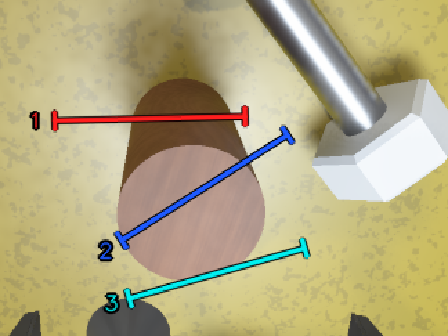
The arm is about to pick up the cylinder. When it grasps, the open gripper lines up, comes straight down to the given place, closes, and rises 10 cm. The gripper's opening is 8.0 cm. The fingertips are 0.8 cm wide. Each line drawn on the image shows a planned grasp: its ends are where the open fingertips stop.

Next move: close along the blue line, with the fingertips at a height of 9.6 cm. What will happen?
It's held firmly, and lifts cleanly.
